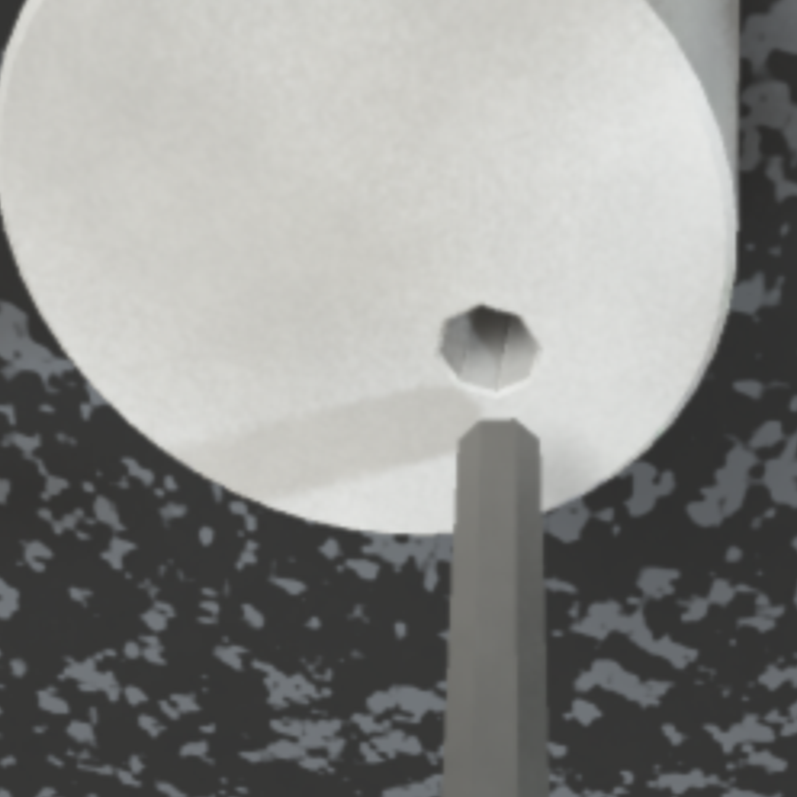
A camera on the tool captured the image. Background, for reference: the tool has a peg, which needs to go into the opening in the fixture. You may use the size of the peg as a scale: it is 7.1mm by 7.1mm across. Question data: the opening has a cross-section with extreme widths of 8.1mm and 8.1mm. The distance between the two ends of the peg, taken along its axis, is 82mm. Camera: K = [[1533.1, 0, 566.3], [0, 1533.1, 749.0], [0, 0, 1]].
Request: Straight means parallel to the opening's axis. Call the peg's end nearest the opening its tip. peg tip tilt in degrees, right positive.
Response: -5
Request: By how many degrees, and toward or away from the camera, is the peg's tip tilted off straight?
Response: 5 degrees, away from the camera.
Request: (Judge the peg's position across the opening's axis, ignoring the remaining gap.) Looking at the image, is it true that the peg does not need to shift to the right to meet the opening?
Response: Yes
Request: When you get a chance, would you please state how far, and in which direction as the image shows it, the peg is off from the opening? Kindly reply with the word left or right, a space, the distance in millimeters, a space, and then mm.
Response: right 2.6 mm
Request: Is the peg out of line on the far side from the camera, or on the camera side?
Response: On the far side from the camera, 4.4 mm.
